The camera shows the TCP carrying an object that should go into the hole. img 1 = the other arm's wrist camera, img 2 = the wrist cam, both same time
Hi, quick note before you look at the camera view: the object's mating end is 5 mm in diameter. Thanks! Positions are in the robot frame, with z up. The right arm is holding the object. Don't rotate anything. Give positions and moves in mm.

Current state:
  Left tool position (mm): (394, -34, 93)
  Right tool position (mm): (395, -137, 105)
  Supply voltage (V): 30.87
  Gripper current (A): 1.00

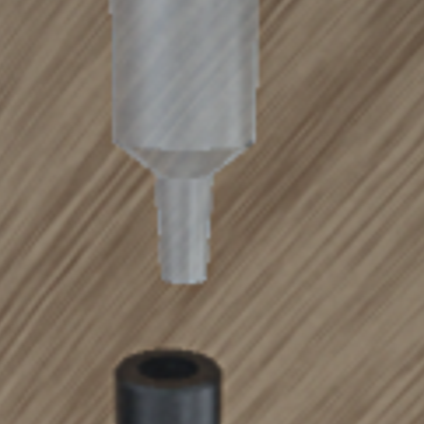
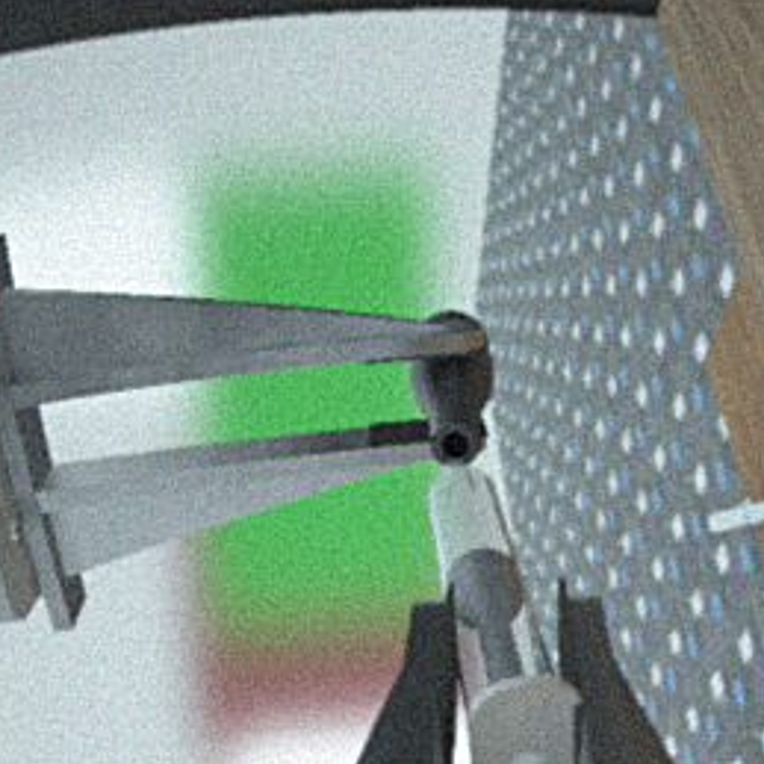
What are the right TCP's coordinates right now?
(395, -137, 105)
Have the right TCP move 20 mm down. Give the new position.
(395, -137, 85)
